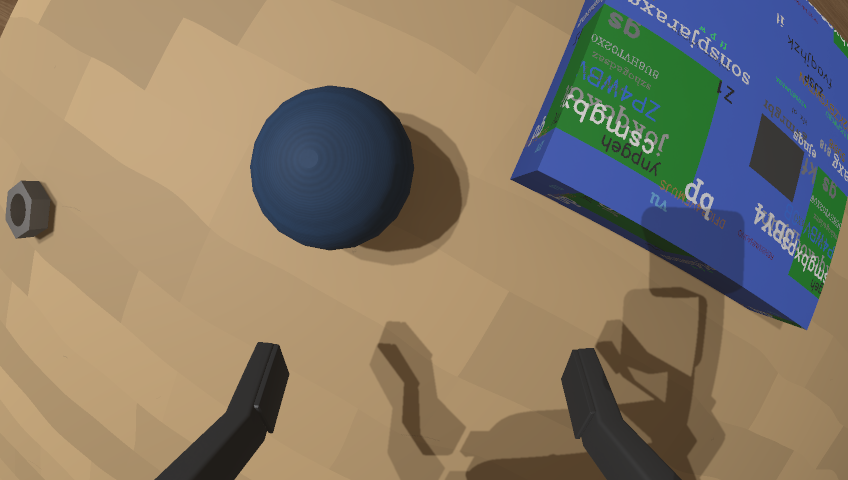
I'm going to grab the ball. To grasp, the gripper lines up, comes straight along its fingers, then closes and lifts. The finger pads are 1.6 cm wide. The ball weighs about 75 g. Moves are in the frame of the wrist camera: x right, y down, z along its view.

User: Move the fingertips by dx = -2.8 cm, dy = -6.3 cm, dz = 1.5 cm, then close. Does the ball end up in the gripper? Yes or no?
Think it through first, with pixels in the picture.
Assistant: Open fingertips: (227, 180) and (479, 179)
Their height above the table: 4.1 cm
Way in: clear.
The fingers overlap it by 2.0 cm from their tips.
Width at the pads: 5.6 cm
Once gripped, the pads press on it about 20° from head-on.
Weight: about 75 g
Center of mass: (332, 167)
The pads can hold that.
Answer: Yes

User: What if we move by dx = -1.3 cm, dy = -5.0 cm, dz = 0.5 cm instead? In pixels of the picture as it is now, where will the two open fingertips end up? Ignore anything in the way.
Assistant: (250, 211) and (526, 214)

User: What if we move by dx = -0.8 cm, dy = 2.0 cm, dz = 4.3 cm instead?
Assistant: (301, 373) and (514, 379)

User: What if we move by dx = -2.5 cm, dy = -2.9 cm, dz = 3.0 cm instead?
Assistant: (249, 266) and (481, 271)

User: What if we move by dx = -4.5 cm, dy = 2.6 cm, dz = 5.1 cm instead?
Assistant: (236, 375) and (430, 389)

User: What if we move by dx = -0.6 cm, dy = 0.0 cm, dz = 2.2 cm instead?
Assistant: (289, 343) and (532, 349)

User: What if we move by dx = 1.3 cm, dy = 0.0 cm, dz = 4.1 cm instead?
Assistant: (344, 334) and (563, 335)
